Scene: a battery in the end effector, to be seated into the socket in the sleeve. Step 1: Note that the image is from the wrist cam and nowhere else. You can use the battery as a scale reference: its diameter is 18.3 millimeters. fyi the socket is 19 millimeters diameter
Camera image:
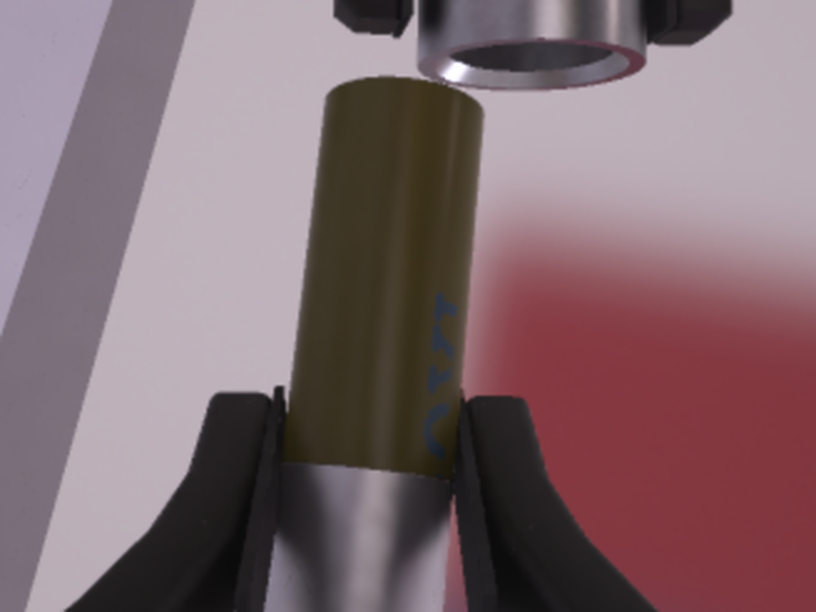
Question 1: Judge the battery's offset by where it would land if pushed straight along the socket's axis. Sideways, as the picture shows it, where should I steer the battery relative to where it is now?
Further right
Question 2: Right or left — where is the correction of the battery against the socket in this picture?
Right
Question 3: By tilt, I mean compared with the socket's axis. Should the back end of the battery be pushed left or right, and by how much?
Right, 4°
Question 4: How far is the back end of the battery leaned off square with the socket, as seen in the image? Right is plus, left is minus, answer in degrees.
-4°
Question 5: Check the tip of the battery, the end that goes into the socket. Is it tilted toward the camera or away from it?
Away from it
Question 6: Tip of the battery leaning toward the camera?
No
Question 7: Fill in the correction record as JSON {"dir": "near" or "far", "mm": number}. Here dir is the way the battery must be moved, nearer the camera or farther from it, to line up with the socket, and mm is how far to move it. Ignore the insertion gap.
{"dir": "far", "mm": 2.8}
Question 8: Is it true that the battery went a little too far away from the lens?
No
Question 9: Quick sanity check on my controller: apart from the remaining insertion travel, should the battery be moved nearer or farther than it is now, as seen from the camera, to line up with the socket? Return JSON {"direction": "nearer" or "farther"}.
{"direction": "farther"}
